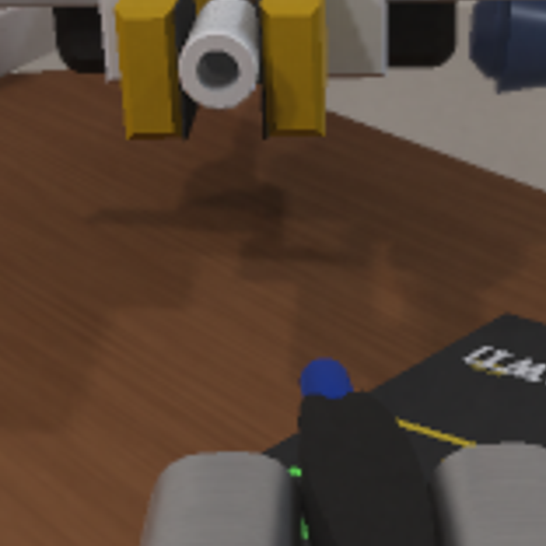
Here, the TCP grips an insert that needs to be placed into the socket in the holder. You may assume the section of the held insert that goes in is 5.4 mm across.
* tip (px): (324, 381)
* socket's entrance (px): (217, 71)
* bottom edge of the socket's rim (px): (219, 92)
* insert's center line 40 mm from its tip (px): (367, 514)
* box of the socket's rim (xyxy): [196, 50, 239, 92]
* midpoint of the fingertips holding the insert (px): (364, 492)
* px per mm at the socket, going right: 7.0
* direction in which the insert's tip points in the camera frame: [-0.17, -0.32, 0.93]
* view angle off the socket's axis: 13°
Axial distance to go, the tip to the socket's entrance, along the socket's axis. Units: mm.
Hard to tell from nearly end-on: roughly 58 to 82 mm. A side view would settle it.
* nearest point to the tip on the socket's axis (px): (171, 217)
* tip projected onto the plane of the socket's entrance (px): (328, 197)
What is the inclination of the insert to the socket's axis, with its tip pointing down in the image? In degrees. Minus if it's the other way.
7
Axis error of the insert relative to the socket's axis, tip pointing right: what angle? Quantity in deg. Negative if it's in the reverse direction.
-6
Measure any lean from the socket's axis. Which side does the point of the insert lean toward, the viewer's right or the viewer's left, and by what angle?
The viewer's left, 6°
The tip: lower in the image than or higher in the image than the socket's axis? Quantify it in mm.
lower, 19.1 mm
